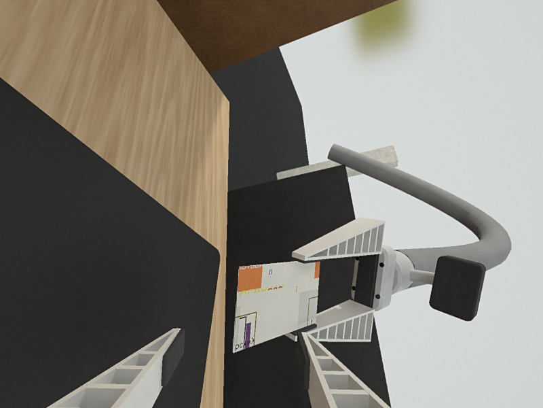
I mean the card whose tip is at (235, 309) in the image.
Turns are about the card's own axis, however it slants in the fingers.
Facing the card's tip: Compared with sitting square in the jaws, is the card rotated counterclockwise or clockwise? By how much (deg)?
4° counterclockwise

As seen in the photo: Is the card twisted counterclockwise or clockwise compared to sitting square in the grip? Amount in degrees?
4° counterclockwise
